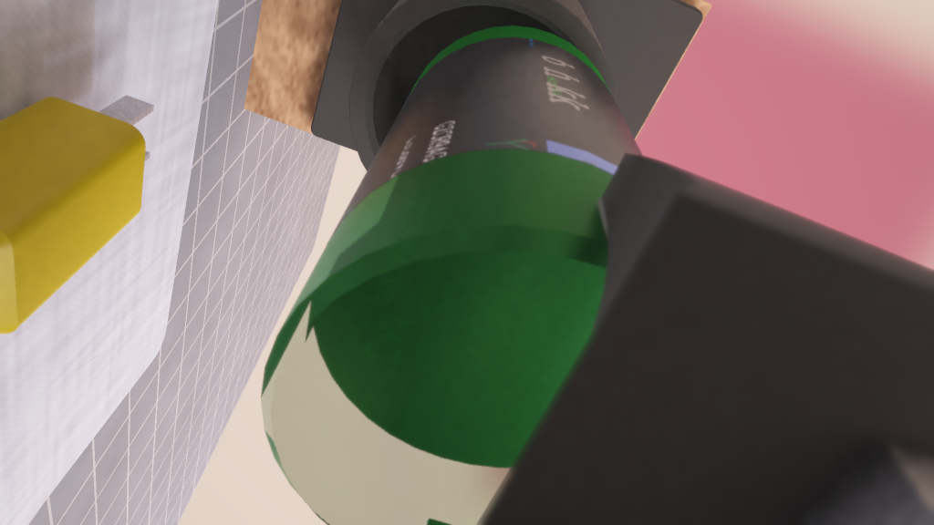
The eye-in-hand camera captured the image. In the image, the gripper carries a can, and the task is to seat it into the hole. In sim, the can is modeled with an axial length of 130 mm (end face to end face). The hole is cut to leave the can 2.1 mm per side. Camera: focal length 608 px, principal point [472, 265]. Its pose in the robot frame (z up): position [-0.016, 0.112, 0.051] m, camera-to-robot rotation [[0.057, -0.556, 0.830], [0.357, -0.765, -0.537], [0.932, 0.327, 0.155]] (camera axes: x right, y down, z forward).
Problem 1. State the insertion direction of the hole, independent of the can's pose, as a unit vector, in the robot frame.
[1.00, 0.00, 0.00]

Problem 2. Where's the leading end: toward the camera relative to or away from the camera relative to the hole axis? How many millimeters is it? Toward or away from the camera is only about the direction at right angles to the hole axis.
2.1 mm away

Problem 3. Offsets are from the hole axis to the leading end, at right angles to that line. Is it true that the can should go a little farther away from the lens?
No

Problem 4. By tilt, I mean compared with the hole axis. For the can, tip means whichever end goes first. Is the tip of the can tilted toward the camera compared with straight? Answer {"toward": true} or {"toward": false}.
{"toward": false}

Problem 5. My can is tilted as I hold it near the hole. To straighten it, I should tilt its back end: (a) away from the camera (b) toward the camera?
a

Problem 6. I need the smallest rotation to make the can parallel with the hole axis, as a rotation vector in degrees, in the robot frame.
[0, 1, 3]

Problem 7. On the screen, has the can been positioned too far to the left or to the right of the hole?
It has been positioned too far to the right.

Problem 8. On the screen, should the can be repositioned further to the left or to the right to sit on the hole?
It should be repositioned further to the left.

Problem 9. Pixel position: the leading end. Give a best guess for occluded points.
[509, 134]

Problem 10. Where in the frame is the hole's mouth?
[481, 124]

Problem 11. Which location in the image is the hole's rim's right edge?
[591, 131]

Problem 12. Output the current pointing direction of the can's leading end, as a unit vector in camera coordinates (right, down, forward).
[0.06, -0.51, 0.86]

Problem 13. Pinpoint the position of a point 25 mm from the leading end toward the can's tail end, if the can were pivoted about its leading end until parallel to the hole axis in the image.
[508, 168]

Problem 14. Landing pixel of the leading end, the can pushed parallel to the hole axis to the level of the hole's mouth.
[509, 132]
